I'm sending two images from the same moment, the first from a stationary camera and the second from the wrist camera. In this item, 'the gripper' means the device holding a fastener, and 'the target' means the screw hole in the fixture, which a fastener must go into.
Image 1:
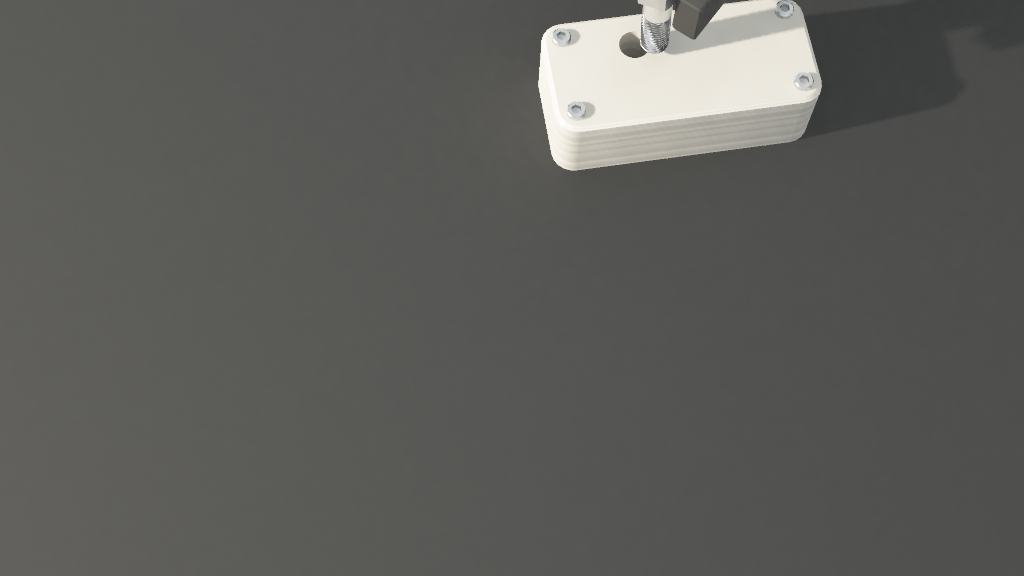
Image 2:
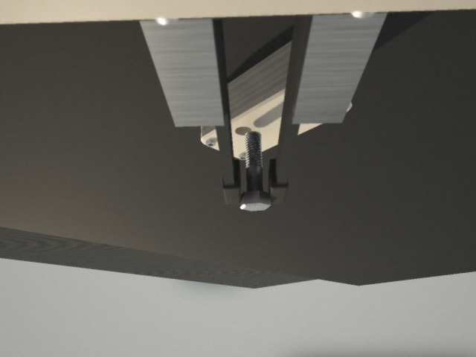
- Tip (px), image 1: (654, 41)
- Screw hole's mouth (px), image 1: (634, 44)
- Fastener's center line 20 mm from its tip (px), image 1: (657, 6)
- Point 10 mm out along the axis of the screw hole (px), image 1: (637, 24)
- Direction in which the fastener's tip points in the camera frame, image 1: [0.04, 0.31, 0.95]
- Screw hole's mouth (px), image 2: (243, 131)
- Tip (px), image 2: (253, 133)
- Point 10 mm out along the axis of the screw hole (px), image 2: (243, 149)
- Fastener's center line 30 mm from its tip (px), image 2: (254, 193)
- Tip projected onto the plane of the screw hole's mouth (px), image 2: (253, 128)
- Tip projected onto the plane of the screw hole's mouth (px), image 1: (653, 47)
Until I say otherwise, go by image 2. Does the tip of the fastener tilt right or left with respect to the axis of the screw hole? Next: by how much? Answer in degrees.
0 degrees
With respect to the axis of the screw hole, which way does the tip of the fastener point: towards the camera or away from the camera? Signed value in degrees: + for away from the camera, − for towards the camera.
-6
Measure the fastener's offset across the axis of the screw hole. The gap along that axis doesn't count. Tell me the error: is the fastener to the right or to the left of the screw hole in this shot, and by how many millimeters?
To the right, 5 millimeters
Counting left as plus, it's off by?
-5 mm
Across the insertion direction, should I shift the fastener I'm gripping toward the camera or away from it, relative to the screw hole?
I should shift it away from the camera.
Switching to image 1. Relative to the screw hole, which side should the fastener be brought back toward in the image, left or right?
Left
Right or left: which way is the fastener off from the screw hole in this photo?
It's off to the right.
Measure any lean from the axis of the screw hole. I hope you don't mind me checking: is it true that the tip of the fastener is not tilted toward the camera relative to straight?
Yes
